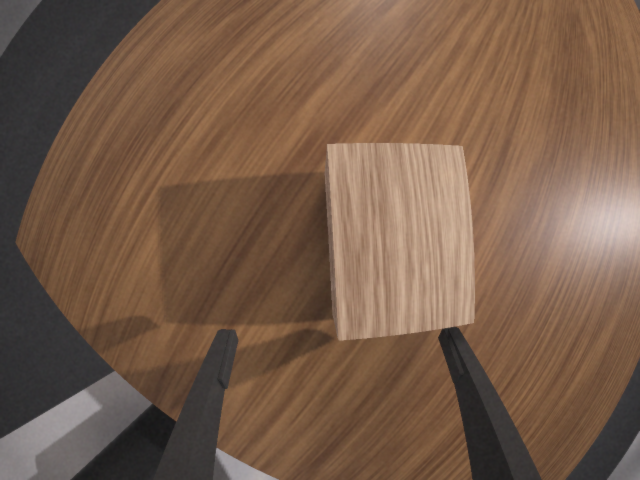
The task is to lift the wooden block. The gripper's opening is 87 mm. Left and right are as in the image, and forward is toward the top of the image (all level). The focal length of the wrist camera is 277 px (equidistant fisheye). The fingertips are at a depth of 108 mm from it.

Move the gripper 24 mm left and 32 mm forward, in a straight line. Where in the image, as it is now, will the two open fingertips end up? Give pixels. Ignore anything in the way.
(183, 257) and (391, 260)

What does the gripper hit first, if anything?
The wooden block
